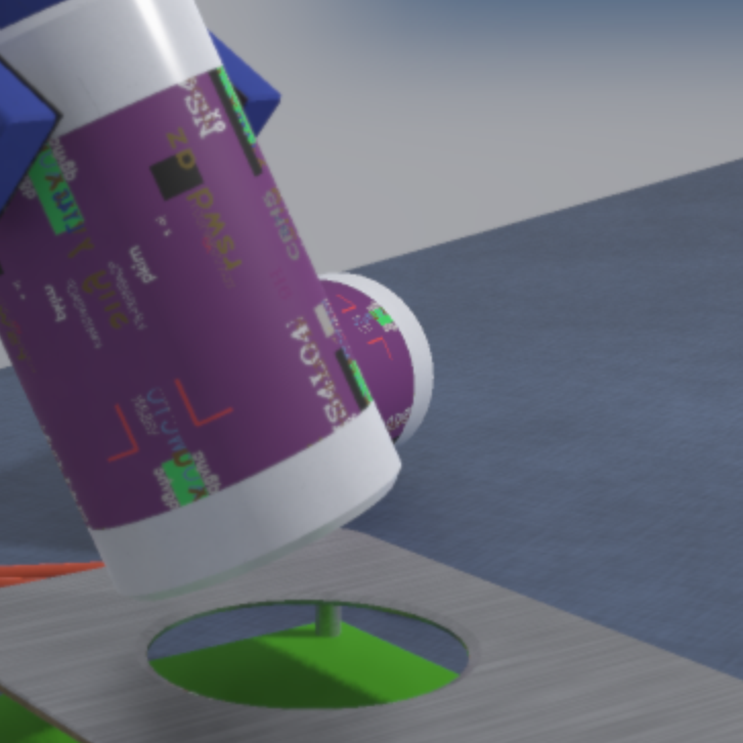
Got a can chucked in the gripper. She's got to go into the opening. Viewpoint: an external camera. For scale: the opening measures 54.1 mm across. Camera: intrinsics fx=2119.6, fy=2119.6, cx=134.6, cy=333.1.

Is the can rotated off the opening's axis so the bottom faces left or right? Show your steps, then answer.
Bottom at (262, 535)
50 mm back along its center line: (139, 265)
If it were straight, that would be at (260, 241)
The difference has a component of 121.9 px left
At about 6.04 px/mm, that's 121.9 / 6.04 = 20.2 mm
Its rear end leans asin(20.2 / 50) = 24° that way, so its bottom points right
Answer: Right
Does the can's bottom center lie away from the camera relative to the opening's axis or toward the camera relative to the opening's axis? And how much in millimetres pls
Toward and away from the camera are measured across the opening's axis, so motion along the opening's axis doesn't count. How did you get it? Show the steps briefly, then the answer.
Bottom at (262, 535), opening at (306, 646)
Gap along the axis ≈ 18.2 mm
Pushed straight in, it lands at (263, 638)
Its miss has a component of 7.6 px away from the camera
Scale that way ≈ 2.0 px/mm
Offset = 7.6 / 2.0 = 3.8 mm
Answer: 3.8 mm away
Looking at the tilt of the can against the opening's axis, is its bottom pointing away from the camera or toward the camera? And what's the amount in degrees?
5 deg toward
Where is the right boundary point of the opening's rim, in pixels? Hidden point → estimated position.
(468, 646)
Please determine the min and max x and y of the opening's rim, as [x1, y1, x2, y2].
[147, 595, 469, 704]
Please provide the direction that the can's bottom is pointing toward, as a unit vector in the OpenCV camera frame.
[0.41, 0.91, 0.07]
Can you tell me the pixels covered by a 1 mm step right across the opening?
6.0
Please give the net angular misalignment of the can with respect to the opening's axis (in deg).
24
